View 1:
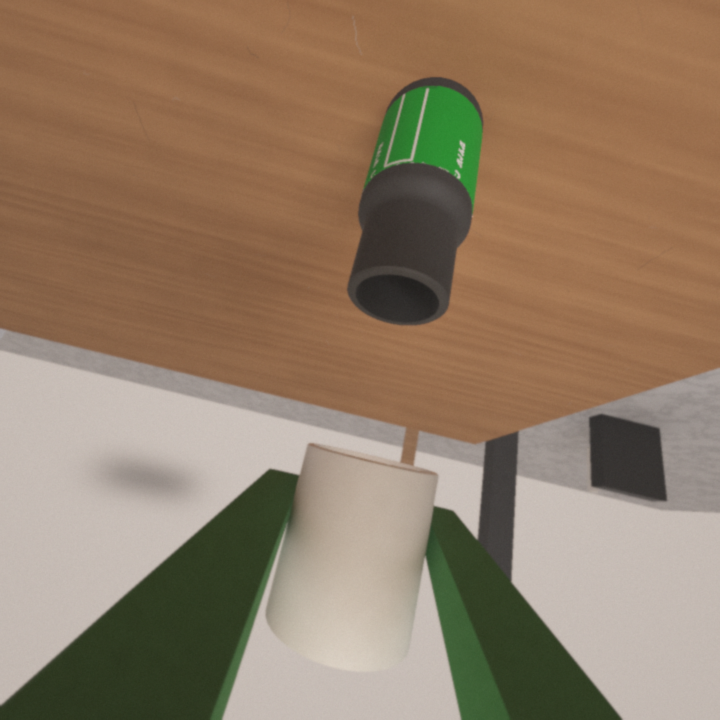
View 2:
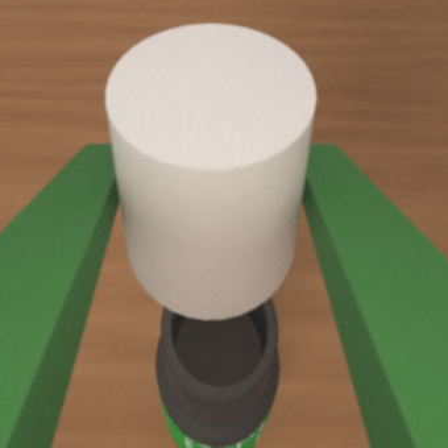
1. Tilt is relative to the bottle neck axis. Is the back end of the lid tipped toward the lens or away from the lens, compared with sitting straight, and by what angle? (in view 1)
Away from the lens, 9°
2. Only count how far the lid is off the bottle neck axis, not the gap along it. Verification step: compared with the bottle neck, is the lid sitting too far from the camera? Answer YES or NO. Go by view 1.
YES
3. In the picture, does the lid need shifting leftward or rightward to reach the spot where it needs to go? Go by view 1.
It needs shifting leftward.
